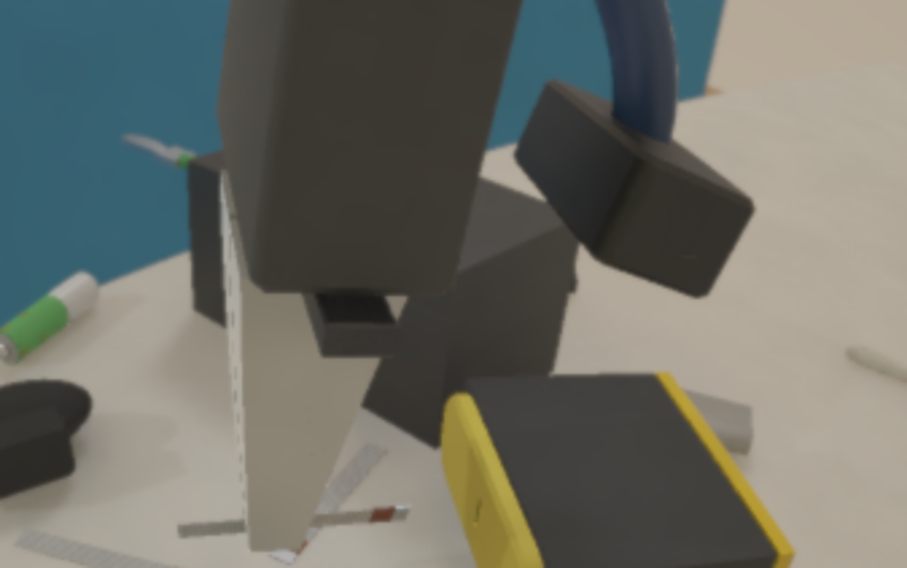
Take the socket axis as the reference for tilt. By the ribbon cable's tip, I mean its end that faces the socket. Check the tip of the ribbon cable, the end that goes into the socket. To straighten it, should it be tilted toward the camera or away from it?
Toward the camera
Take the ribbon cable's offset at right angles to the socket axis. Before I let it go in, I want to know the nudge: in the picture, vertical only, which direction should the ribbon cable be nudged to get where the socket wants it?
Down
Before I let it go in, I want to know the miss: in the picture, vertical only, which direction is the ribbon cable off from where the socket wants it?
Up
